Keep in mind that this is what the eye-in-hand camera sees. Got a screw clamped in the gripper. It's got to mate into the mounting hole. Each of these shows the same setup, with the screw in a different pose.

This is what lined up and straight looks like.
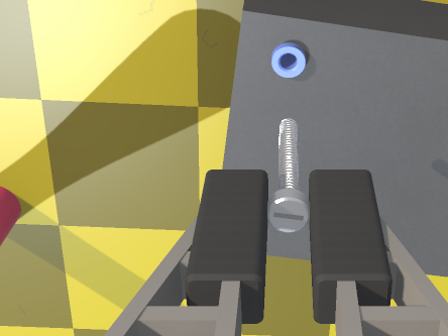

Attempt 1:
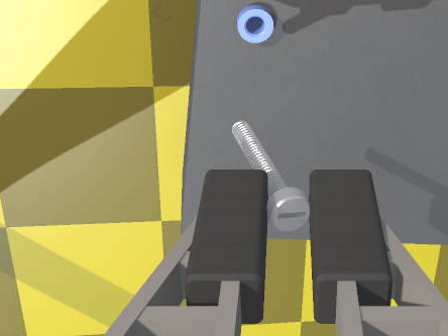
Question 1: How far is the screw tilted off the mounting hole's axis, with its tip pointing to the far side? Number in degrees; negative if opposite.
-1.9
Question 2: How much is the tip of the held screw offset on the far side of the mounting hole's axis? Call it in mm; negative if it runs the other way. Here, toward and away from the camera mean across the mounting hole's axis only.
8.3
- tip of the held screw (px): [240, 128]
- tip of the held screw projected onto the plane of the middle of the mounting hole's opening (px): [233, 71]
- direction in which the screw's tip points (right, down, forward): [-0.33, -0.45, 0.83]
